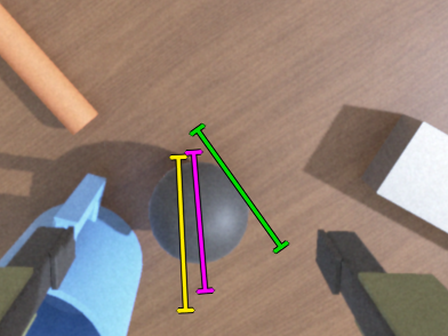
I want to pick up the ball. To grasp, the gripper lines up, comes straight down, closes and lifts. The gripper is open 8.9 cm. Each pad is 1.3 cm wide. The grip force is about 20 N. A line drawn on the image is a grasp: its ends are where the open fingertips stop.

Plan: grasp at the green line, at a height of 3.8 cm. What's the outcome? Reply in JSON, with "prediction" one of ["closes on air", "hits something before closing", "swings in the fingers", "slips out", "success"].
{"prediction": "slips out"}
